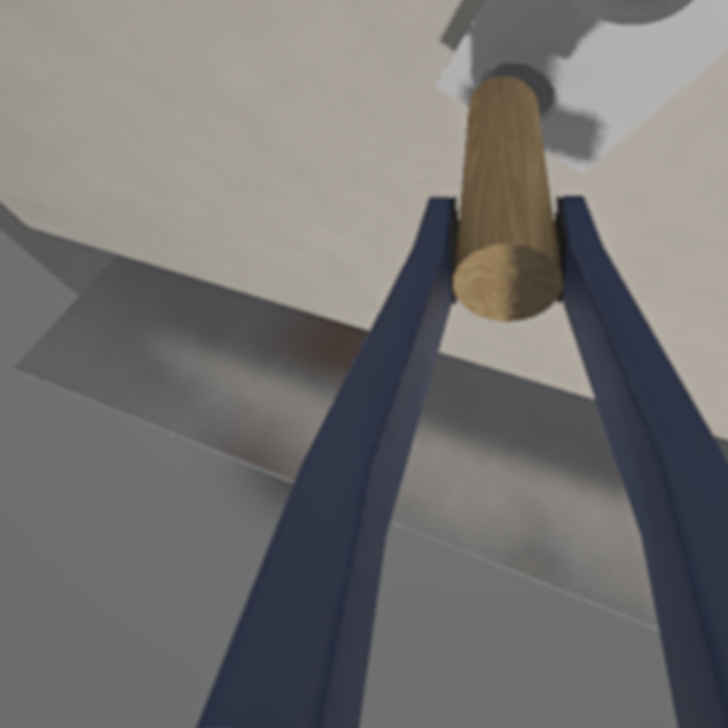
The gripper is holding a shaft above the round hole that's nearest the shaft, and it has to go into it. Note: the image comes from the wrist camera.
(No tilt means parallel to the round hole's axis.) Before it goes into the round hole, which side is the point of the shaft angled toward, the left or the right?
It's angled toward the left.
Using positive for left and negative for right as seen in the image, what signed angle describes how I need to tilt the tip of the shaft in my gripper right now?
-12°
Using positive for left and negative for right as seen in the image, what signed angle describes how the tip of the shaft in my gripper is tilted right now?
12°
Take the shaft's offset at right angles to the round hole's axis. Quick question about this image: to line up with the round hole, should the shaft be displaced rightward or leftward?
It should be displaced rightward.
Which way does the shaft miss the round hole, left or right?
left
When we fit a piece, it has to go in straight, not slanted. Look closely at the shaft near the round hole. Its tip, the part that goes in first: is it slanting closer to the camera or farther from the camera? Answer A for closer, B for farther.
B
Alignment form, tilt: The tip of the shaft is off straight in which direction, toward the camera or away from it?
The tip is off straight by 19° away from the camera.
